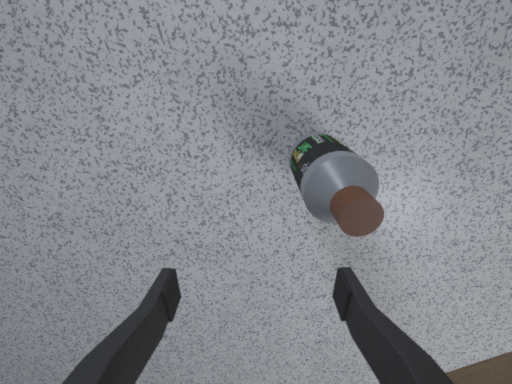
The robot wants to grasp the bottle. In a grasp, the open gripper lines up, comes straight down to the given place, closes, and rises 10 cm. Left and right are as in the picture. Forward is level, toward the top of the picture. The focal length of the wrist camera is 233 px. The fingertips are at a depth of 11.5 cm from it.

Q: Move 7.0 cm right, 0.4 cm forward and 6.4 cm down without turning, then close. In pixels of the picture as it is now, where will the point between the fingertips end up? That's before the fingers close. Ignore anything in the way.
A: (351, 209)

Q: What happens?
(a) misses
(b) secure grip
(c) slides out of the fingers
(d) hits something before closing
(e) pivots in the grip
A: b

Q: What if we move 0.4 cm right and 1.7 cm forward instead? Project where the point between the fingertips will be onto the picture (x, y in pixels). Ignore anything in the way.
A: (265, 254)

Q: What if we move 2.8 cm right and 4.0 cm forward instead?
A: (323, 212)

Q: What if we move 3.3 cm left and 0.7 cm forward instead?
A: (188, 271)

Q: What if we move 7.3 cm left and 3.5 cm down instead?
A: (140, 239)
